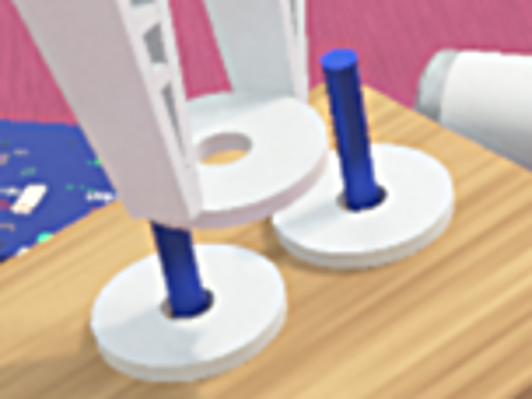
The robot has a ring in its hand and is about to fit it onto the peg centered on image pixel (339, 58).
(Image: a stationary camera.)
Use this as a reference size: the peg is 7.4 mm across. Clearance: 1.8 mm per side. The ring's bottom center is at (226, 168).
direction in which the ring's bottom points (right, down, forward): [0.08, 0.82, 0.56]
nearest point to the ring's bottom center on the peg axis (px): (336, 40)
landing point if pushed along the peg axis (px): (230, 186)

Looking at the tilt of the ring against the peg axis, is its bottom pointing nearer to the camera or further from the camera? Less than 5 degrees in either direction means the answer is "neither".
neither

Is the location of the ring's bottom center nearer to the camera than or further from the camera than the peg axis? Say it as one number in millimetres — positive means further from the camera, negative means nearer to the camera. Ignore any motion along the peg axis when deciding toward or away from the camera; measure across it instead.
-38
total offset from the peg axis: 45 mm
